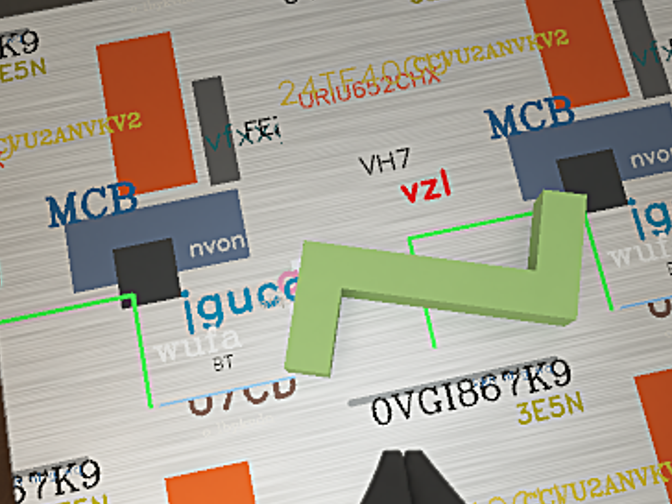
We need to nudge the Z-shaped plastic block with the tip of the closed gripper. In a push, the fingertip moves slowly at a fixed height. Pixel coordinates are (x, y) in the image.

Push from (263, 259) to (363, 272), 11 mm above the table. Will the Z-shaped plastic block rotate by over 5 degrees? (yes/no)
no
